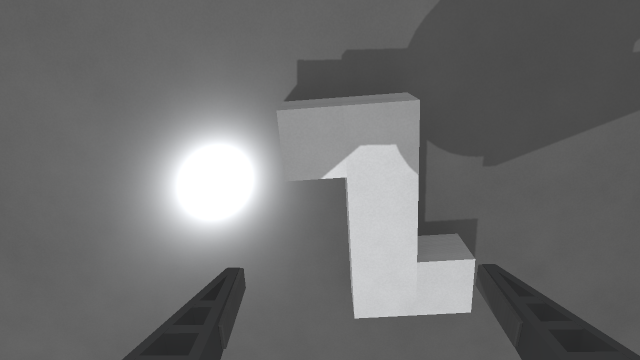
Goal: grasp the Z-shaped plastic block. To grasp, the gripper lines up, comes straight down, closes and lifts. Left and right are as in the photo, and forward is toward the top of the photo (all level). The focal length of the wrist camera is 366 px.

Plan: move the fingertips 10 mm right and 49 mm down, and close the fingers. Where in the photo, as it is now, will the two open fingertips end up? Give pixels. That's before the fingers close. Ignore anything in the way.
[289, 212] and [457, 209]

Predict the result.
It's held firmly, and lifts cleanly.

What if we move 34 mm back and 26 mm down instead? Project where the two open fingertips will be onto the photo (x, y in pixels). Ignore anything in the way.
[262, 308] and [441, 306]
